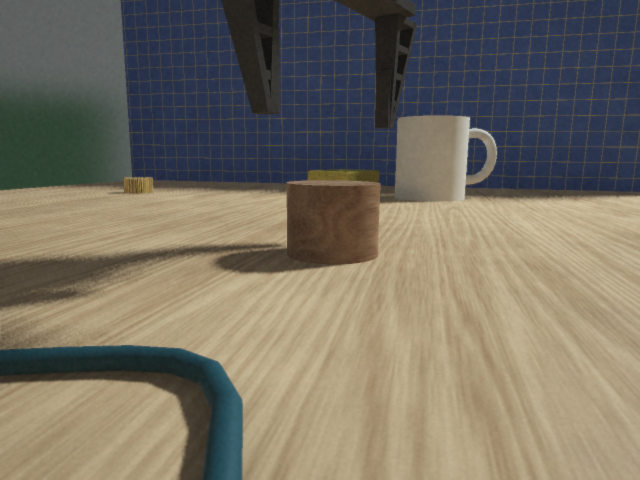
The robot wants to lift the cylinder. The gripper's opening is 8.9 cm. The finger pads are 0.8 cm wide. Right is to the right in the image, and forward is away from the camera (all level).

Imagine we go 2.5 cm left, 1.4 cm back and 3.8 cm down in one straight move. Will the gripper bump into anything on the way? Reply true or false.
false
